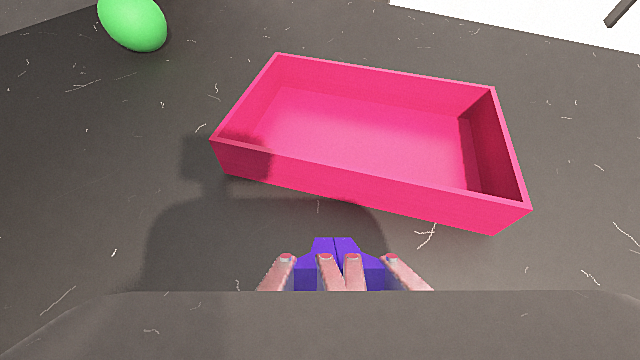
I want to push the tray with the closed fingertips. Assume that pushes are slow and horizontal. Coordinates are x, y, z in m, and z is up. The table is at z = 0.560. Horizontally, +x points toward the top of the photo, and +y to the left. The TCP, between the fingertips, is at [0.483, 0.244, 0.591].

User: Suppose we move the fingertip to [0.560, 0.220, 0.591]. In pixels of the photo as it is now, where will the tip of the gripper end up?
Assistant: [362, 145]

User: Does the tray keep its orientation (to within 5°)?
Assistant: Yes.

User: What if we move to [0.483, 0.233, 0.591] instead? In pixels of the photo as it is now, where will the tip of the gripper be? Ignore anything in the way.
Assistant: [355, 256]

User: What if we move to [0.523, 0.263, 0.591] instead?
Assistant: [299, 188]
